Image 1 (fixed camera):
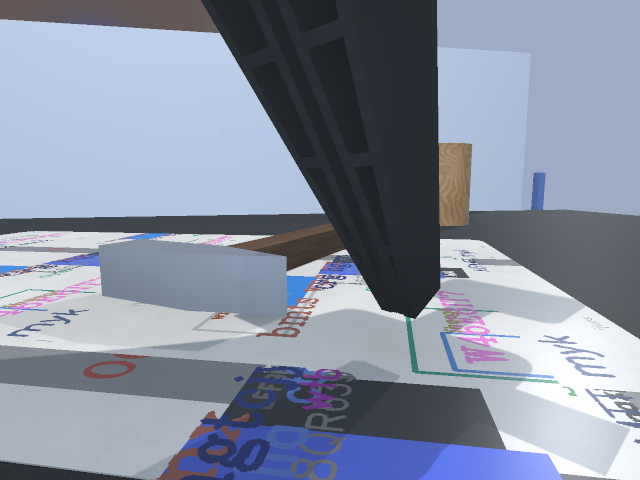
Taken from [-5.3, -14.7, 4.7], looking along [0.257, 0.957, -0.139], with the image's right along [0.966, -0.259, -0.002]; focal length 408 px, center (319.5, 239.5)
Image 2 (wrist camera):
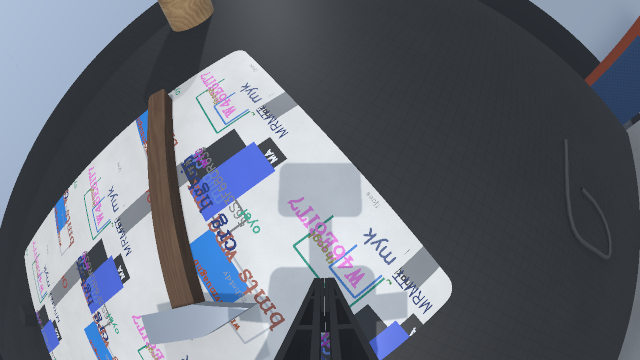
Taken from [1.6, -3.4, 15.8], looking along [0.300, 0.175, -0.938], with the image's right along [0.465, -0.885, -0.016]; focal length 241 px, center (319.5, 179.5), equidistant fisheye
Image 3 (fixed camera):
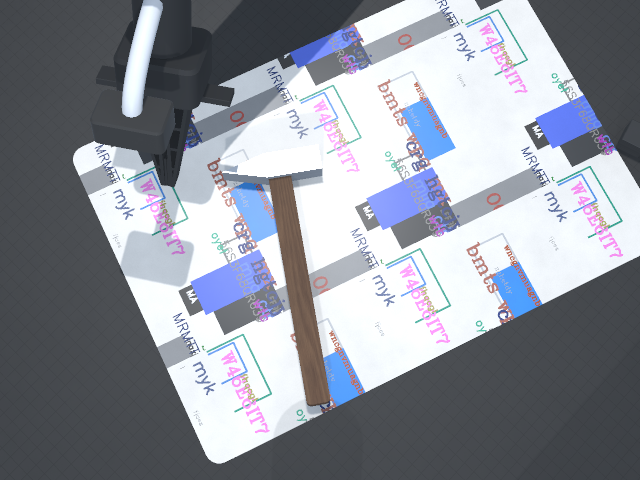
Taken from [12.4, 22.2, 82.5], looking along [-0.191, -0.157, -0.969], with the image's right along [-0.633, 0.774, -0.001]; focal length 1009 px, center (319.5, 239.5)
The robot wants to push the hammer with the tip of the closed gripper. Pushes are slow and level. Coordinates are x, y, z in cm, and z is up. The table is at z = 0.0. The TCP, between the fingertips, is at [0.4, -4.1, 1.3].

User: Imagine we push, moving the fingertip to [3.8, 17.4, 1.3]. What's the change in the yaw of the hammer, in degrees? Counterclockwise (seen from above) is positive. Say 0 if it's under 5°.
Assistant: 14
